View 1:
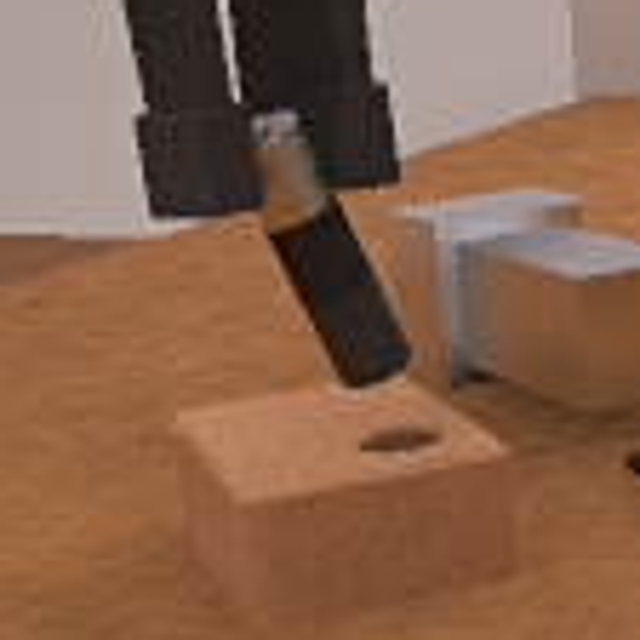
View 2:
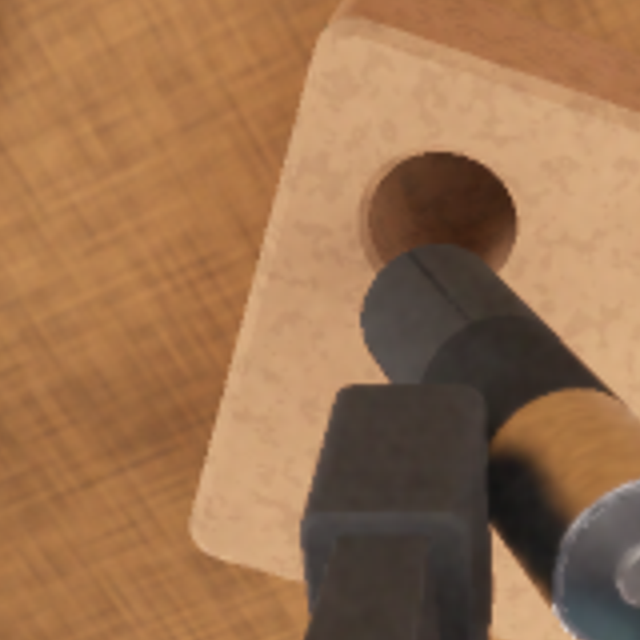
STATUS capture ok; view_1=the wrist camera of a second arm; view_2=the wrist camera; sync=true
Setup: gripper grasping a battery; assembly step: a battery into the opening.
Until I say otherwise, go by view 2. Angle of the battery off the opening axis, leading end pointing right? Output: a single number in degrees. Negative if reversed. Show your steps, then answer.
Leading end at (431, 312)
30 mm back along its center line: (543, 446)
If it were straight, that would be at (395, 459)
The difference has a component of 140.7 px right
At about 12.43 px/mm, that's 140.7 / 12.43 = 11.3 mm
Its rear end leans asin(11.3 / 30) = 22° that way, so its leading end points left
Answer: -22
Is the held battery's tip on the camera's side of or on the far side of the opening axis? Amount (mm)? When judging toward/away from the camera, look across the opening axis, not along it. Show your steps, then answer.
View 2: leading end at (431, 312), opening at (442, 227)
View 1: leading end at (377, 367), opening at (396, 439)
Let g be the gap along the axis, d the offset away from view 2's camera, and s the offset to the right in view 2
s ≈ 1.0 mm
In view 2 it looks 8.2 mm out along the axis: 0.35 g + 0.94 d - 0.01 s = 8.2
In view 1 it looks 13.6 mm out along the axis: 0.96 g + 0.26 d - 0.09 s = 13.6
Solving: g = 13.2 mm, d = 3.8 mm
Answer: far side, 3.8 mm
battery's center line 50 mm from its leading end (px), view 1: (259, 131)
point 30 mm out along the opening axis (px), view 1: (381, 280)
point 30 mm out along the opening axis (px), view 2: (411, 347)
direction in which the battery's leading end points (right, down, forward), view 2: [-0.39, -0.43, 0.81]
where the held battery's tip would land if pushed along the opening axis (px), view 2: (443, 262)
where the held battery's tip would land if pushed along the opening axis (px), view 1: (384, 435)
